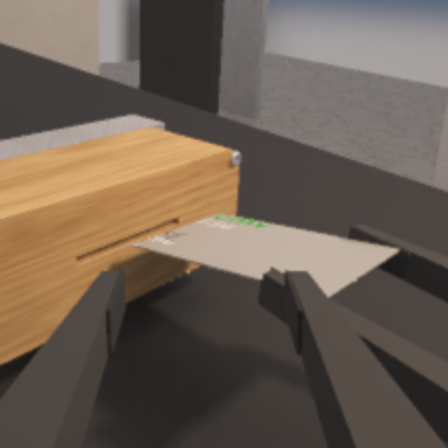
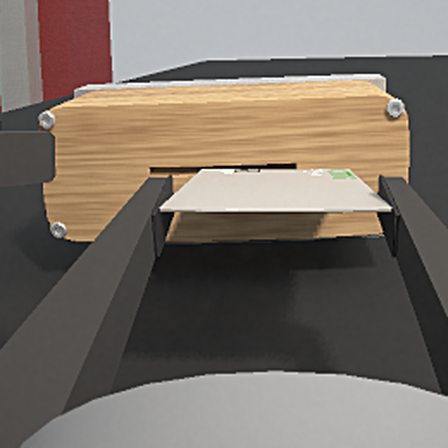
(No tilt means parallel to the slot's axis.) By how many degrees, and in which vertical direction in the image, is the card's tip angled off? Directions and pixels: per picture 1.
7° down

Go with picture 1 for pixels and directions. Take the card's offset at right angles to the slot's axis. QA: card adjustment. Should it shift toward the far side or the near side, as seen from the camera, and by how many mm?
Near side, 16.5 mm

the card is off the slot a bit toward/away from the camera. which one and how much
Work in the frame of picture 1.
away, 16.5 mm

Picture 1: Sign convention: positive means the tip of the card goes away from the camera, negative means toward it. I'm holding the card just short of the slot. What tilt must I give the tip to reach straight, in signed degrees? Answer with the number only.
-4

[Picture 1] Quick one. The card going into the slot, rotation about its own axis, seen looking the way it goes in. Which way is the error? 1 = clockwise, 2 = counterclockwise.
1

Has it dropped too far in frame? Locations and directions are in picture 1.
No

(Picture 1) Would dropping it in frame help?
Yes
